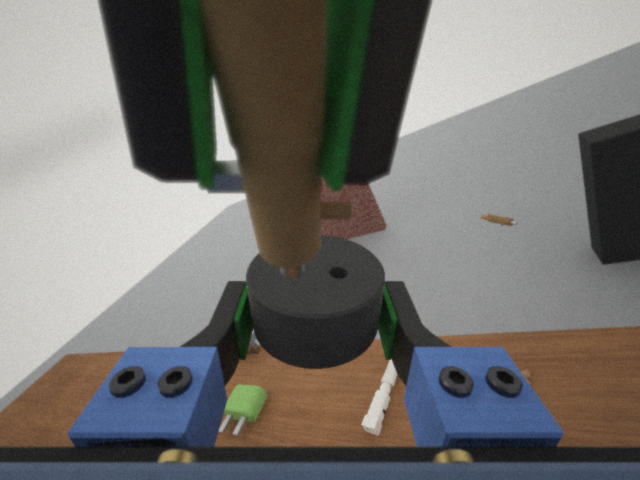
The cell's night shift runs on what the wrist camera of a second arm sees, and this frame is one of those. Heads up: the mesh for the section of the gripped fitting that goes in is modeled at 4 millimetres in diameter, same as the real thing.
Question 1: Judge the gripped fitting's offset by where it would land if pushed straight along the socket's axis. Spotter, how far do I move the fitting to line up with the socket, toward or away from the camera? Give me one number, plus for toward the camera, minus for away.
-17.0 mm
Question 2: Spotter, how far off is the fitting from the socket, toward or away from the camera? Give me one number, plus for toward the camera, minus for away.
+17.0 mm
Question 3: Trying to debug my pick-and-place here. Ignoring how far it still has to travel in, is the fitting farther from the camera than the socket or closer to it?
Closer
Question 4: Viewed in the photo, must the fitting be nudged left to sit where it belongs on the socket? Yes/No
No
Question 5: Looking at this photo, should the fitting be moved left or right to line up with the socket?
It should be moved right.
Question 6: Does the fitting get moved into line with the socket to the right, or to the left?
right
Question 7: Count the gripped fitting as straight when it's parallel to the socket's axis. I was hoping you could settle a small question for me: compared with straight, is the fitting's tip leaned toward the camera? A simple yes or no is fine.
No
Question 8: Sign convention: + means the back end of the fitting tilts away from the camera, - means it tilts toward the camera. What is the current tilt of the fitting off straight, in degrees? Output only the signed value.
-18.6
